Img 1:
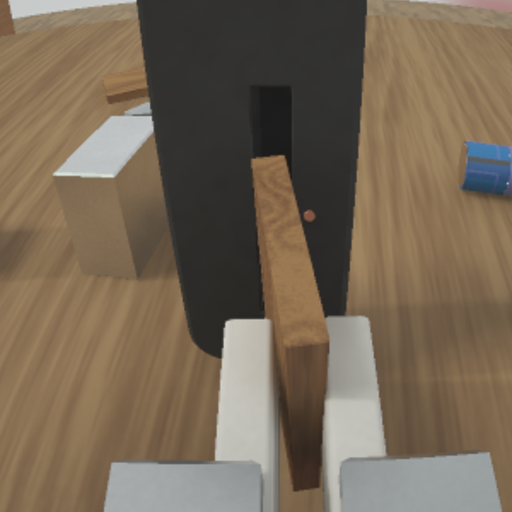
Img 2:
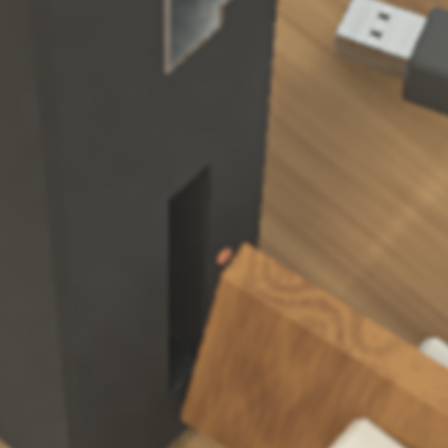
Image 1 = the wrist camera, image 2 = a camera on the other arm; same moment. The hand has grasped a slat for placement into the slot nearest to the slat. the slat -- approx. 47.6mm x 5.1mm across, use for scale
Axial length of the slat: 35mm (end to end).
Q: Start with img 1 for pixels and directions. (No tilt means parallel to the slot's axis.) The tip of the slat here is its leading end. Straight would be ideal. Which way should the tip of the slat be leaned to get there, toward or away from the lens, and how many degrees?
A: Away from the lens, 6°

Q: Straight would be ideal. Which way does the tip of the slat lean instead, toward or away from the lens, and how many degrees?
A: Toward the lens, 6°

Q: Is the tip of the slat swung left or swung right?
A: It's swung left.

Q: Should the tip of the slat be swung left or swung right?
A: It should be swung right.

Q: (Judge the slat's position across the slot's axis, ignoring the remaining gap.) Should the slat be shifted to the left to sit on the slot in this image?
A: Yes

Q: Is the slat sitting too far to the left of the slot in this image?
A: No

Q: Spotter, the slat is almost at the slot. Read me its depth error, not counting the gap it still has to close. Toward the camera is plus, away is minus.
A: -7.9 mm

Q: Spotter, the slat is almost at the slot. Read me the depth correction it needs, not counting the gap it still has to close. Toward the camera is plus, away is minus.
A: +7.9 mm
